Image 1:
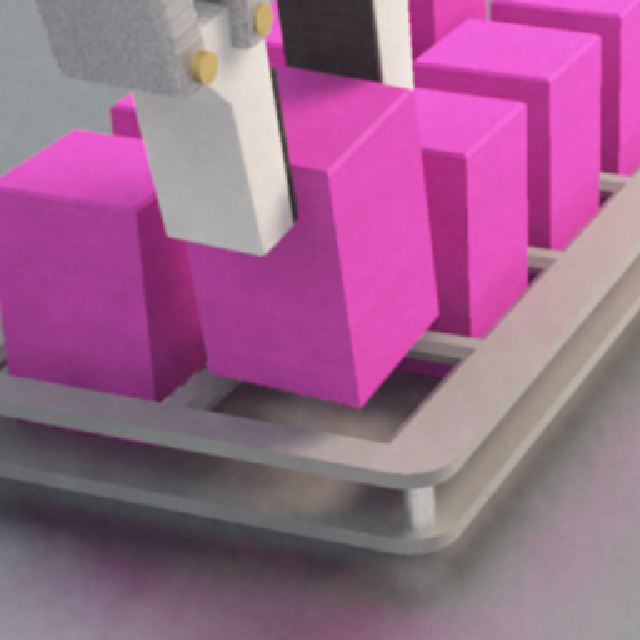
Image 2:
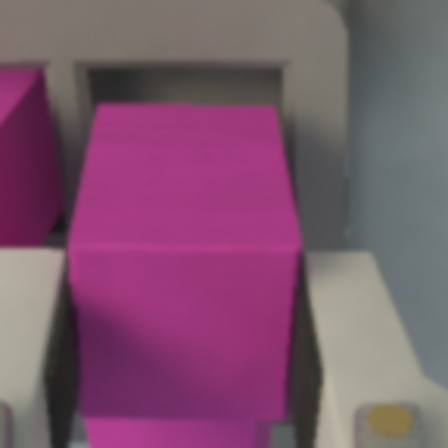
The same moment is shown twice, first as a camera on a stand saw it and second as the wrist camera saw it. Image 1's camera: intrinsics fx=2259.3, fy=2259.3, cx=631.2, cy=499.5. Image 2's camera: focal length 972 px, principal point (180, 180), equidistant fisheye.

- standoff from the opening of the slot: 6 mm
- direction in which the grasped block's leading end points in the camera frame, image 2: [0.01, -0.46, 0.89]
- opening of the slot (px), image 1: (334, 376)

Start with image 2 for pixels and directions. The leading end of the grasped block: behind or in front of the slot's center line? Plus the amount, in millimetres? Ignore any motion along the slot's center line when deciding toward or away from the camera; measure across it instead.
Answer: behind, 1 mm
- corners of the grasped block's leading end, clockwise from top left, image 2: (102, 106), (269, 108), (261, 250), (107, 249)
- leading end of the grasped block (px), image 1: (326, 346)
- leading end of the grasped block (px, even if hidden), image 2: (185, 181)
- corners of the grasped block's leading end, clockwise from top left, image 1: (296, 289), (433, 319), (359, 407), (216, 374)
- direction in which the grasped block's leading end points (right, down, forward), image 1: [0.04, 0.78, 0.63]
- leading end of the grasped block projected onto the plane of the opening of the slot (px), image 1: (328, 377)
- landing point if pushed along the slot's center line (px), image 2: (190, 165)
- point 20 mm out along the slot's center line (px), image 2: (166, 219)

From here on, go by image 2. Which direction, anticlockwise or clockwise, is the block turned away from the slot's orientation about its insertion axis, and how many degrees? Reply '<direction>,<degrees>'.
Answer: clockwise,4

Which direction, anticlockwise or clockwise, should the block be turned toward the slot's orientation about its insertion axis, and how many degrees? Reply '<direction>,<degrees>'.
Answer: anticlockwise,4

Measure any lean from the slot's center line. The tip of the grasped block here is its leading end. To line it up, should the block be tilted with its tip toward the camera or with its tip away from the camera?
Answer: Tilt it 4° with its tip toward the camera.

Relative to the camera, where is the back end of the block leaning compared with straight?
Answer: Toward the camera
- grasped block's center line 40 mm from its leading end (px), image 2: (184, 322)
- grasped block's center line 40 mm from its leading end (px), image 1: (295, 137)
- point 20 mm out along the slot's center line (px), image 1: (327, 268)
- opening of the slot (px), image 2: (187, 161)

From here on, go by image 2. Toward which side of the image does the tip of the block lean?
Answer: Left
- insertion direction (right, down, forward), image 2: [0.17, -0.46, 0.87]

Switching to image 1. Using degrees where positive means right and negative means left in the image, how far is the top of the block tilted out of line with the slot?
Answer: -4°
